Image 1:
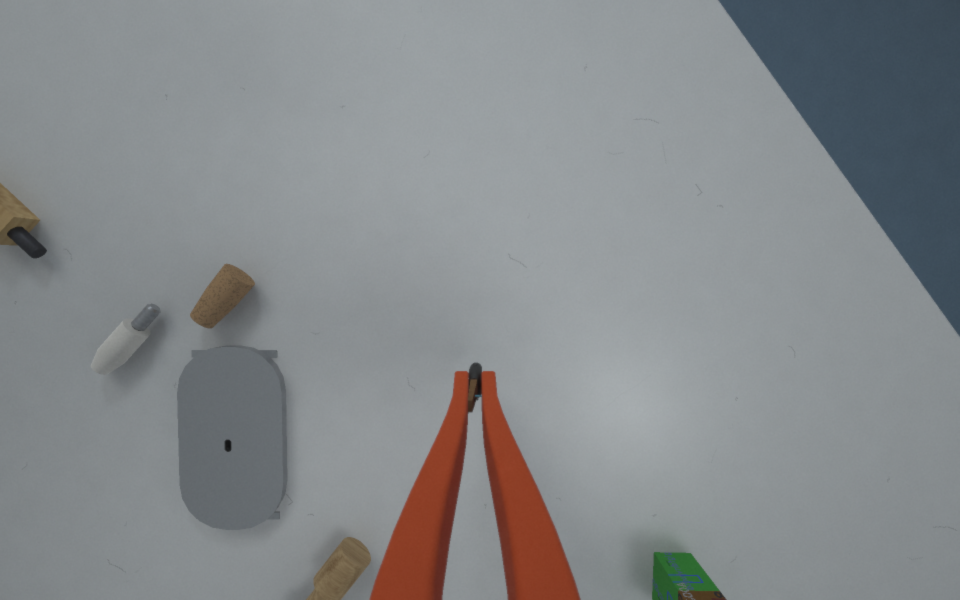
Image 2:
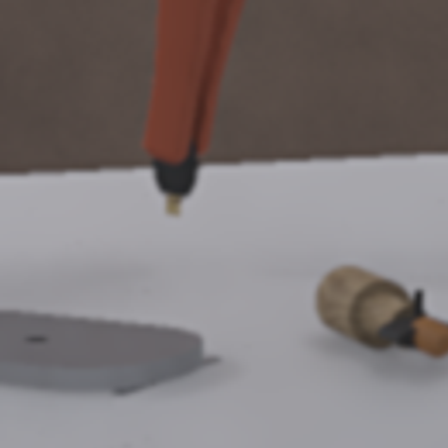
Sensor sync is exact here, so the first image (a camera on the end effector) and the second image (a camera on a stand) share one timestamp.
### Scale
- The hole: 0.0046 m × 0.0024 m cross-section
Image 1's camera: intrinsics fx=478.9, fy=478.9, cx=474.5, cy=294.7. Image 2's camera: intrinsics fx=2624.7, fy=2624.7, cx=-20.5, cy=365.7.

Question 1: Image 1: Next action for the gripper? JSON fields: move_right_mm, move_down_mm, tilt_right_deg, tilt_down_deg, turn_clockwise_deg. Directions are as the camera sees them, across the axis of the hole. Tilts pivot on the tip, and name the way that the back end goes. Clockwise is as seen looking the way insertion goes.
{"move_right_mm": -99.3, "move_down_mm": 32.2, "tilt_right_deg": 5, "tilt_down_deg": -8, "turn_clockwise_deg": 0}
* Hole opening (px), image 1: [227, 445]
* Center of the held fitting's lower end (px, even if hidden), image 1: [477, 369]
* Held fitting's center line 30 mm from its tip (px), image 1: [471, 401]
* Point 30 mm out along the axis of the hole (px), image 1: [181, 478]
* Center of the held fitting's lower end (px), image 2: [173, 214]
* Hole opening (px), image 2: [35, 339]
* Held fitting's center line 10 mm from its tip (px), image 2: [175, 173]
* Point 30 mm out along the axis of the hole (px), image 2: [28, 191]
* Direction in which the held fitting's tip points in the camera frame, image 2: [-0.02, 0.93, 0.36]
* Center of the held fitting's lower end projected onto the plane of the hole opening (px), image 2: [174, 246]
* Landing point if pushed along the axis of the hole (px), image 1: [477, 365]
